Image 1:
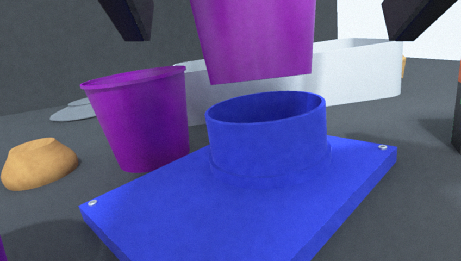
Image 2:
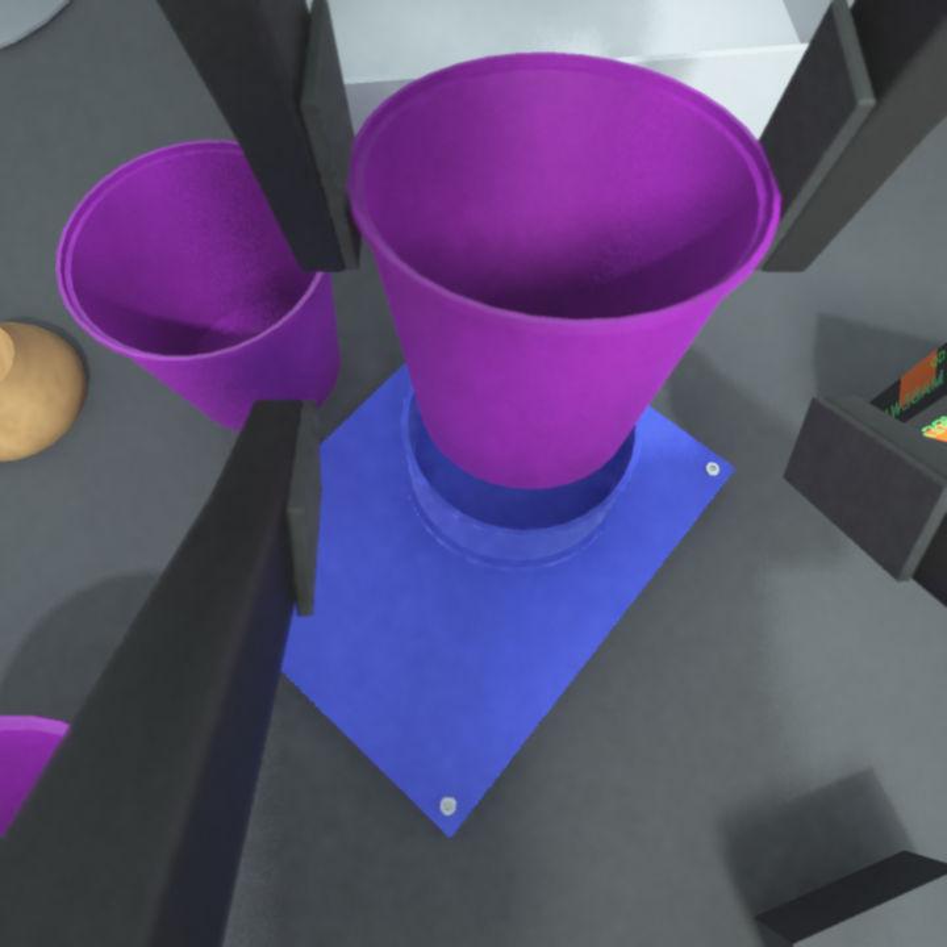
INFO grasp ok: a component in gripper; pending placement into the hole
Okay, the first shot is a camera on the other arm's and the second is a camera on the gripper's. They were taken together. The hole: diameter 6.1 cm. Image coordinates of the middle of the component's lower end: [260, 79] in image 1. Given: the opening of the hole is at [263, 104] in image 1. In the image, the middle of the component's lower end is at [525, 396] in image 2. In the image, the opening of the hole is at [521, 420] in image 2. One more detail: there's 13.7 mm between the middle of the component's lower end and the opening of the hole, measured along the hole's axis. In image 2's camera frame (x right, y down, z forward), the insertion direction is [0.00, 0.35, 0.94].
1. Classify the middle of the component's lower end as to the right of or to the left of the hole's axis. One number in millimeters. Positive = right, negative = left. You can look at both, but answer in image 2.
0

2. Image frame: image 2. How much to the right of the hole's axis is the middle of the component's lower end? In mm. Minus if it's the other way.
0

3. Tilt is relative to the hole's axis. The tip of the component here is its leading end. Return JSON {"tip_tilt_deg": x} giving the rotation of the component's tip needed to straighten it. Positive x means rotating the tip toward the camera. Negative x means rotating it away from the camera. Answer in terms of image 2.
{"tip_tilt_deg": -10}

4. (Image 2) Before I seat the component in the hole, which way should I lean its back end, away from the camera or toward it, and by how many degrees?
Toward the camera, by 10 degrees.

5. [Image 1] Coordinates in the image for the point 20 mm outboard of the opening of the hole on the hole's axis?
[259, 67]

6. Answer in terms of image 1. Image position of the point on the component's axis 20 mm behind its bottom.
[256, 40]

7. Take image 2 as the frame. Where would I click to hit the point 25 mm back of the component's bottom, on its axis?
[536, 325]

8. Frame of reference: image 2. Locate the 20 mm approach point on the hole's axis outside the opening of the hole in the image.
[528, 383]

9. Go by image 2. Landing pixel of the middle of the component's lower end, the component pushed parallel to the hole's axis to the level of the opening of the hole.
[520, 420]

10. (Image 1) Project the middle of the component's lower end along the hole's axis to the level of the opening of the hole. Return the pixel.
[262, 104]

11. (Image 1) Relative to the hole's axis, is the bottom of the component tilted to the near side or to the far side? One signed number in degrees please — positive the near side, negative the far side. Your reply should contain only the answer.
10

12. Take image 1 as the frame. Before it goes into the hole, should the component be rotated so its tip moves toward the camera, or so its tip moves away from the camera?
It should be rotated so its tip moves away from the camera.
